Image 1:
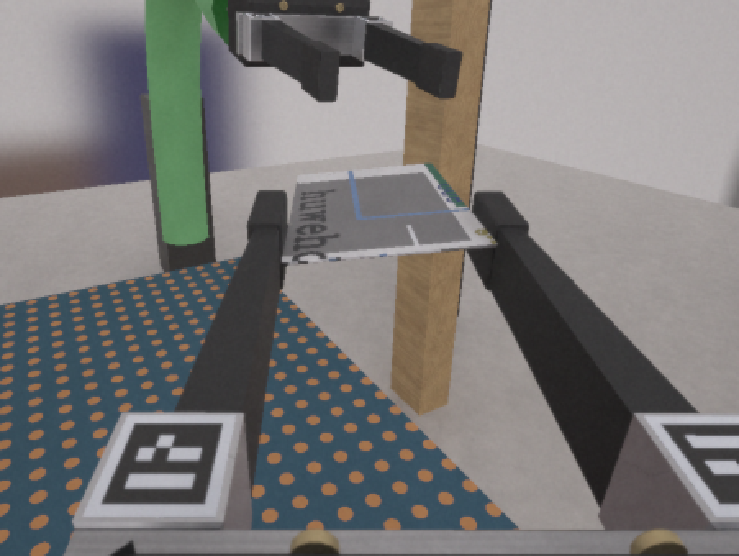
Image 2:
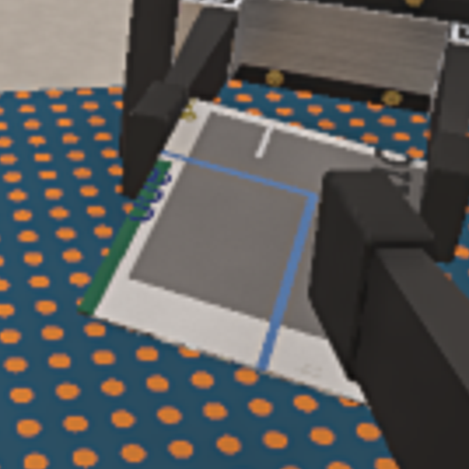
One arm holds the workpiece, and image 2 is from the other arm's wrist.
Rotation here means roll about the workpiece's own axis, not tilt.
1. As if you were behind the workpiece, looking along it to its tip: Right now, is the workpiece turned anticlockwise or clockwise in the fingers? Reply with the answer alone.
Anticlockwise
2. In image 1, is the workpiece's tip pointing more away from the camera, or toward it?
Away
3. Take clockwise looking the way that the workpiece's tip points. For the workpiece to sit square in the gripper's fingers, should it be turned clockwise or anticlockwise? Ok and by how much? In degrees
6° clockwise
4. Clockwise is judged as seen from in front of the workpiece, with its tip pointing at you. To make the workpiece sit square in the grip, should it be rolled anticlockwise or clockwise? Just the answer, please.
Anticlockwise
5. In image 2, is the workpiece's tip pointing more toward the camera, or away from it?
Toward
